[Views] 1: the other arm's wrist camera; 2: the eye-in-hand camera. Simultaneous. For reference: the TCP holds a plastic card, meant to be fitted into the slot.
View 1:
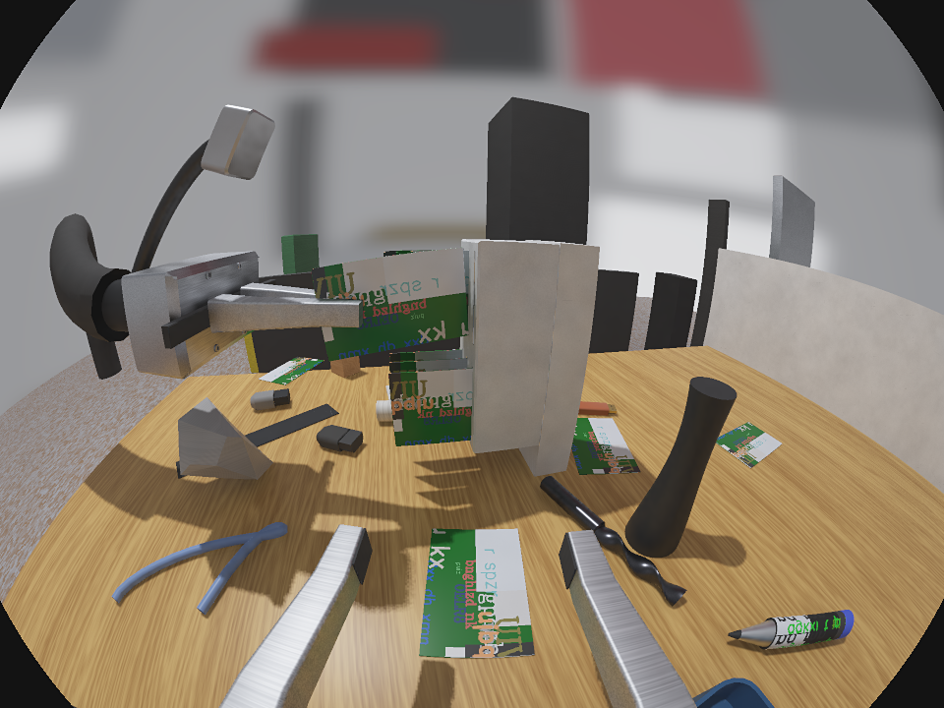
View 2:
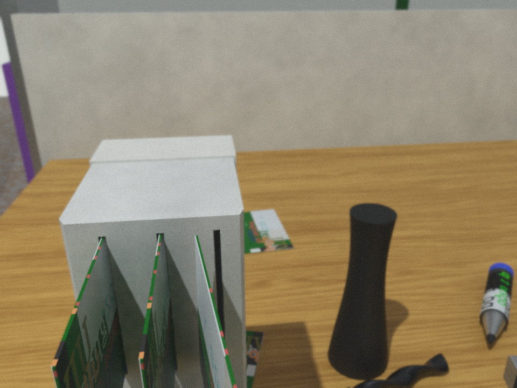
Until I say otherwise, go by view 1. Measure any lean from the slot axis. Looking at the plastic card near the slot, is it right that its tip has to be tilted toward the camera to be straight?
Yes
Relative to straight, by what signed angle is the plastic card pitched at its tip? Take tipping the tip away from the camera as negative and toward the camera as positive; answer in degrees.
-7.0°
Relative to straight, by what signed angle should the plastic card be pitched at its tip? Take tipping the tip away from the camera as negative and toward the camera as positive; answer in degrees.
+7.0°
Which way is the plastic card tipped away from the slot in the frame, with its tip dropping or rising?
rising
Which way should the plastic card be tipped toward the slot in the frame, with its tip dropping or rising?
dropping
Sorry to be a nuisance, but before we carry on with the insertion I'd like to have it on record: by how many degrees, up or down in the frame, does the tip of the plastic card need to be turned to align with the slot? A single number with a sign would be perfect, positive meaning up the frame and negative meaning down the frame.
-6.5°
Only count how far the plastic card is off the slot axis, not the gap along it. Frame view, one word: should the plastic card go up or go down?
down
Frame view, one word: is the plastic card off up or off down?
up
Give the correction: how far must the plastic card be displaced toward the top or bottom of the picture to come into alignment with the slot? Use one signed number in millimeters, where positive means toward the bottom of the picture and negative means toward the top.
+3.9 mm
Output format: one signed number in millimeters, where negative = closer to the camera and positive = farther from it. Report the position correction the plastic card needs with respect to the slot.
-6.3
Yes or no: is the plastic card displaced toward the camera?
No
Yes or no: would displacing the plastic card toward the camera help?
Yes
